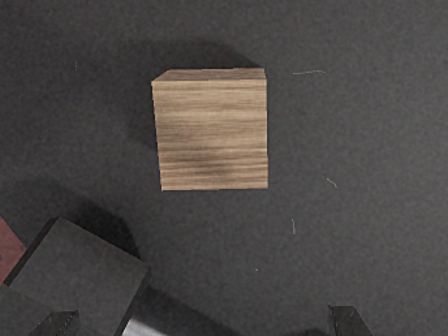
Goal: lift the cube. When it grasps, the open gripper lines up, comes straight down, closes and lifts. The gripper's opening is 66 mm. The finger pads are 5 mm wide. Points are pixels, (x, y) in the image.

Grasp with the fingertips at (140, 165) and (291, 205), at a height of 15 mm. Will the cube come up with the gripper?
No
